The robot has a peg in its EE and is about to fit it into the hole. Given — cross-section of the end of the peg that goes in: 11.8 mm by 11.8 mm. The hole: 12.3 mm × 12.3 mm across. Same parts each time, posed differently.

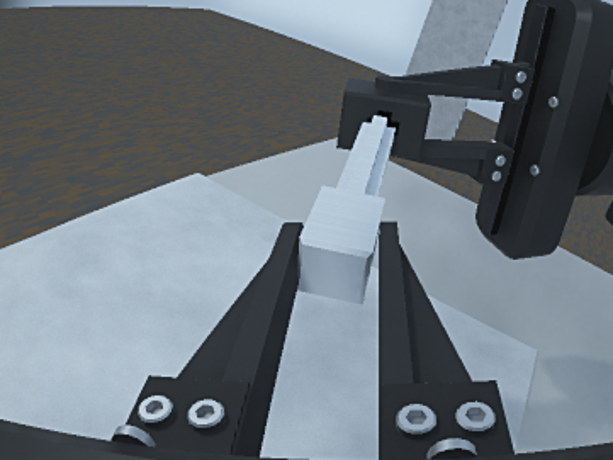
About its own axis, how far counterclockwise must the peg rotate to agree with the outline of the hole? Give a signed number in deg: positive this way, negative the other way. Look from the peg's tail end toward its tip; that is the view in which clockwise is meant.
1
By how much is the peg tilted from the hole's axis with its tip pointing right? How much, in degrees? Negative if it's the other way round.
8
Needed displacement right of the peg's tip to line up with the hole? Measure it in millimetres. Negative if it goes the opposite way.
2
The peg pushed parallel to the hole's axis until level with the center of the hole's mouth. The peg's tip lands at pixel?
(378, 123)

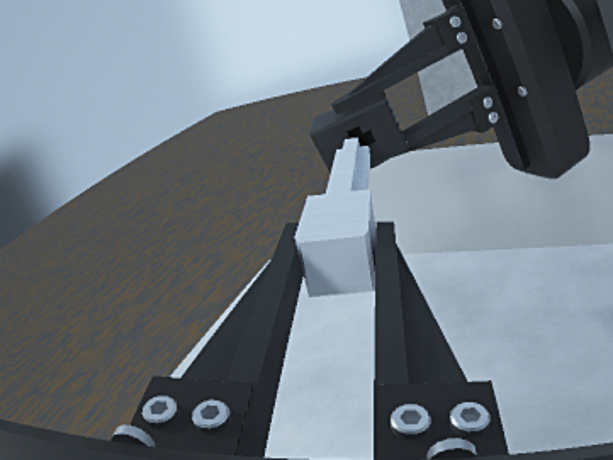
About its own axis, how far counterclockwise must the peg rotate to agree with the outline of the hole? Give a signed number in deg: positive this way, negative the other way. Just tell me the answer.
18
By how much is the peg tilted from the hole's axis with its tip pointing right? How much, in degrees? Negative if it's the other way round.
3
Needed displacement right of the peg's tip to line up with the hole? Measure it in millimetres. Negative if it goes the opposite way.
2
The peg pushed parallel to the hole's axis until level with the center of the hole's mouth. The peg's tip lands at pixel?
(353, 143)
